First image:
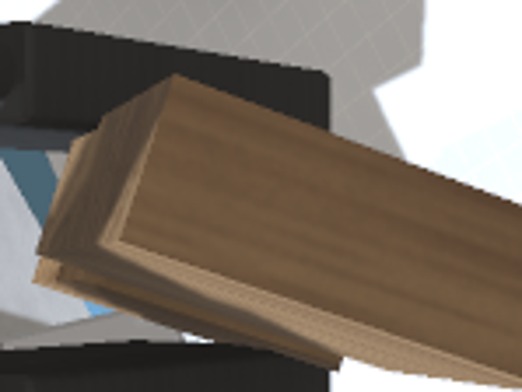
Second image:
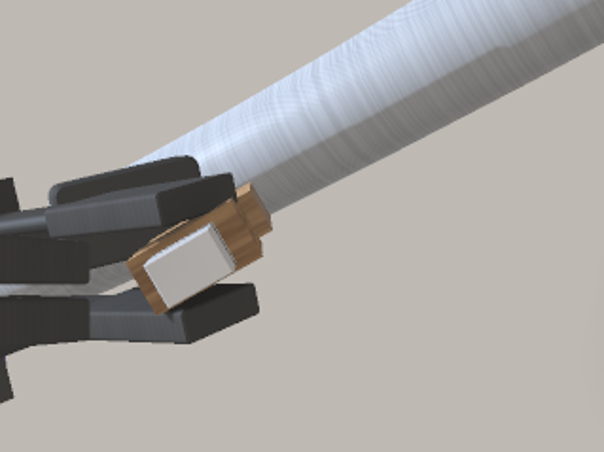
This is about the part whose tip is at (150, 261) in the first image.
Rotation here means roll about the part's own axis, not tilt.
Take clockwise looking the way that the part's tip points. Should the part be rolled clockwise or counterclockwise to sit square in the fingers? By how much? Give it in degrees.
Counterclockwise, 18.8°
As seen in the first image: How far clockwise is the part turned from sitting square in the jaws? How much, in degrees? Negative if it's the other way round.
+18.8
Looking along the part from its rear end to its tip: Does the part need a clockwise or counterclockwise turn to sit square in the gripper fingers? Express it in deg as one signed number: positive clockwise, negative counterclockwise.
-18.8
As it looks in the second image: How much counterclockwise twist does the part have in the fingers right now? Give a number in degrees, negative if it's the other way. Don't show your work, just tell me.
+18.8
